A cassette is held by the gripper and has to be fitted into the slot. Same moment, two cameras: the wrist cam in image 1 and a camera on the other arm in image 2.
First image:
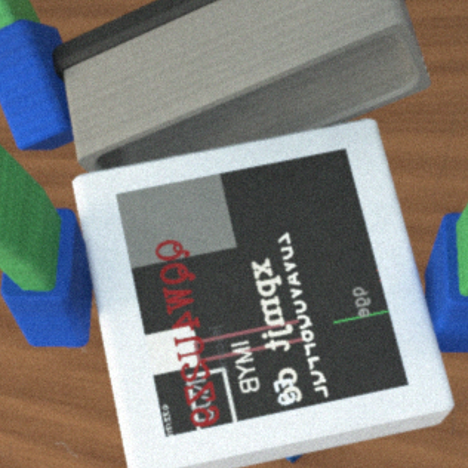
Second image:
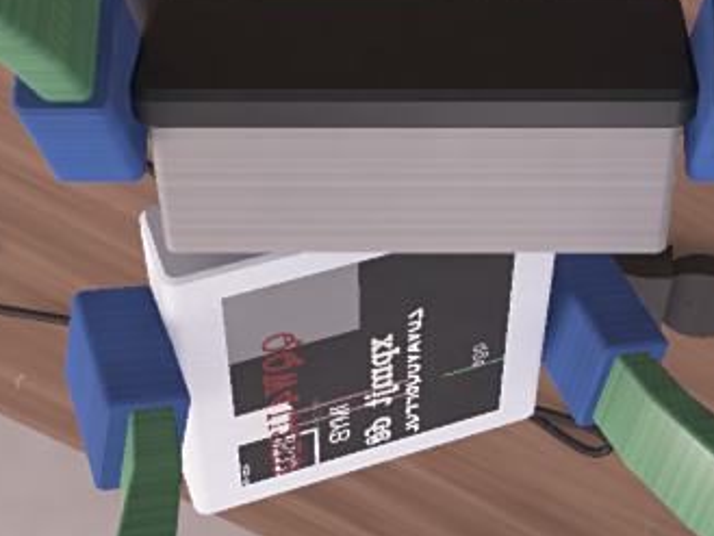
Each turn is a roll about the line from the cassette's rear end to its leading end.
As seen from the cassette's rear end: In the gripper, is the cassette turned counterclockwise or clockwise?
clockwise
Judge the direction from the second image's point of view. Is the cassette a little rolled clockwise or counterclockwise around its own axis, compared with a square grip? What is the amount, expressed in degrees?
2° counterclockwise
